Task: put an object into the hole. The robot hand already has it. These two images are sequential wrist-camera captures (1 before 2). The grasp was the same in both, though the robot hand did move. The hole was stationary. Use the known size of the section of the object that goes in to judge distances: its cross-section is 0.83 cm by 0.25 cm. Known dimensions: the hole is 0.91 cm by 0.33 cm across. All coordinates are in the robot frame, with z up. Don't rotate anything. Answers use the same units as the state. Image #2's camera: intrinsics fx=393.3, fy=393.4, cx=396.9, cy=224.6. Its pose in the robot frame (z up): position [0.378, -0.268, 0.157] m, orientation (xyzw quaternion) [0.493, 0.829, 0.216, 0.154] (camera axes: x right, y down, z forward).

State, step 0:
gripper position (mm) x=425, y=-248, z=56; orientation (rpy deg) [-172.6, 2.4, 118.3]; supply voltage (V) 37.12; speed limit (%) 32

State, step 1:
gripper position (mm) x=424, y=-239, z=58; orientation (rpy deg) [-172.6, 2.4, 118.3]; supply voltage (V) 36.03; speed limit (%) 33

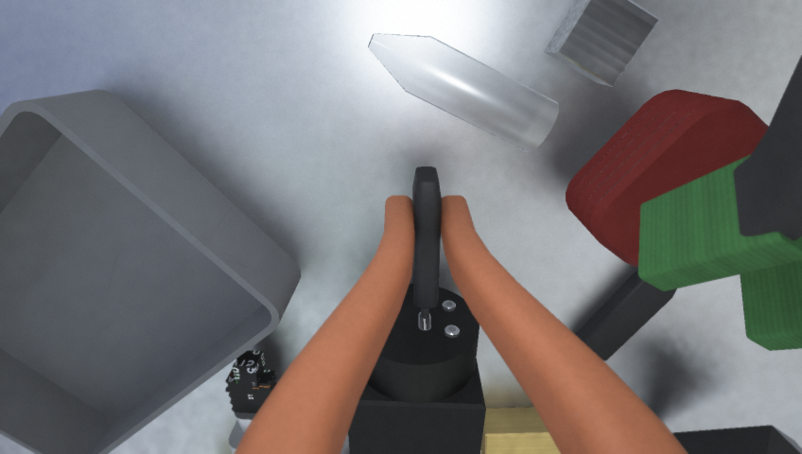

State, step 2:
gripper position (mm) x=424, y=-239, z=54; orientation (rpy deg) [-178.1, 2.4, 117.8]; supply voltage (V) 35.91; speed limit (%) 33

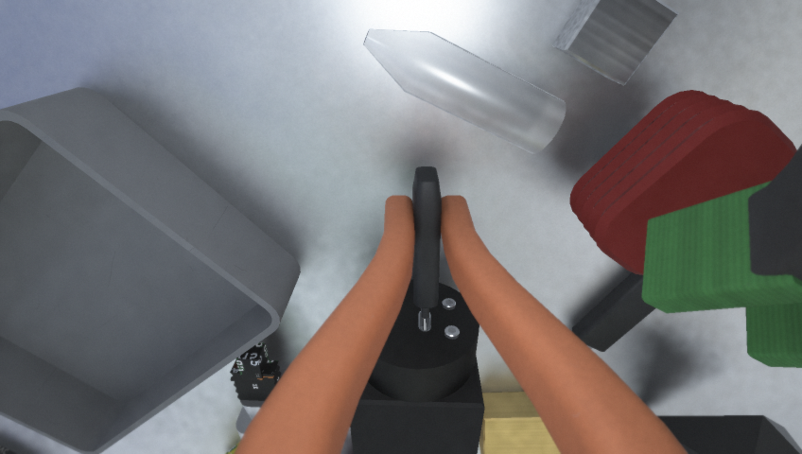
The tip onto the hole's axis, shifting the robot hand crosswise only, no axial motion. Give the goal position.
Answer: x=424, y=-239, z=55
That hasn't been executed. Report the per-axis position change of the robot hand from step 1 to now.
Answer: x=0, y=0, z=-4
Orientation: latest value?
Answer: [-178.1, 2.4, 117.8]
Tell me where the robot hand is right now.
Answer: x=424, y=-239, z=54
